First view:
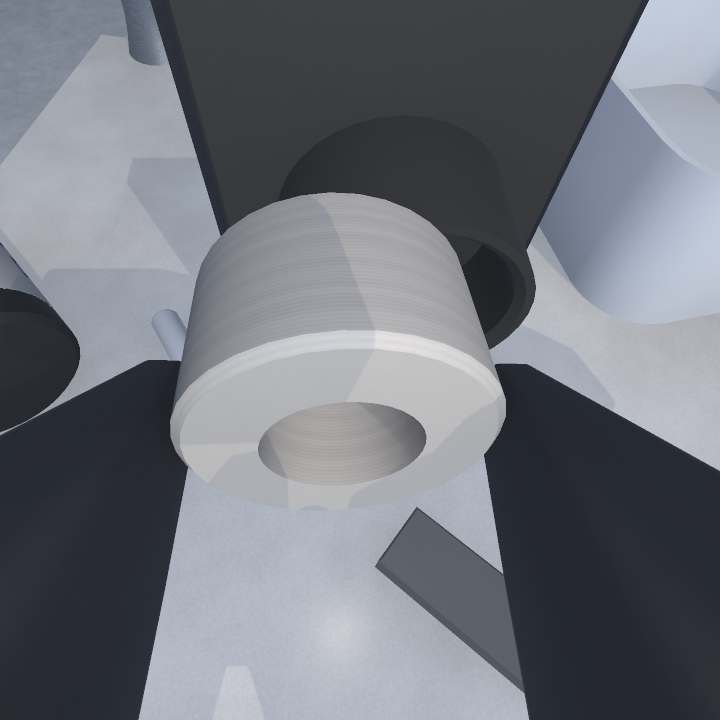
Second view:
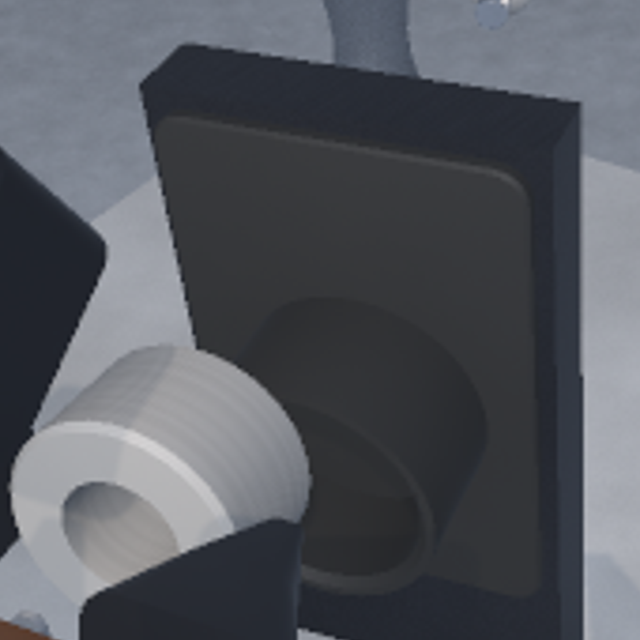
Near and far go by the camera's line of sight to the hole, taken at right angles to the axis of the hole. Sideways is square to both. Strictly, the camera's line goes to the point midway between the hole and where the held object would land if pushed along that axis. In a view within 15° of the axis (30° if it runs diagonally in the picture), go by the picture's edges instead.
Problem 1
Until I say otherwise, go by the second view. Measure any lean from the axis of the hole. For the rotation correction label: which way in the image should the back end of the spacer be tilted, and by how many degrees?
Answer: Right, 4°

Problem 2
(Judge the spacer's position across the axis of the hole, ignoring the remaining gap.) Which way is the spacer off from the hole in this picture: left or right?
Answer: left

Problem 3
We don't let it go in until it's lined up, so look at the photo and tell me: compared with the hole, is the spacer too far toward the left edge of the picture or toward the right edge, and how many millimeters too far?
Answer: Toward the left edge, 18.7 mm

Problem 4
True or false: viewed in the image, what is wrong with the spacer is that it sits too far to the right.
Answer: False

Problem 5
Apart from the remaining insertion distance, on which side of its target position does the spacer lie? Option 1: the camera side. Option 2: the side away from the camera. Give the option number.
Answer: 1

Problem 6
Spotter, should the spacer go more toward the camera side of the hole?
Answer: No

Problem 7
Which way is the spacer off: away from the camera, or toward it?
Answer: toward

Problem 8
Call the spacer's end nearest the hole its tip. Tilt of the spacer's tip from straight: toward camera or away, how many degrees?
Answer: Away, 9°
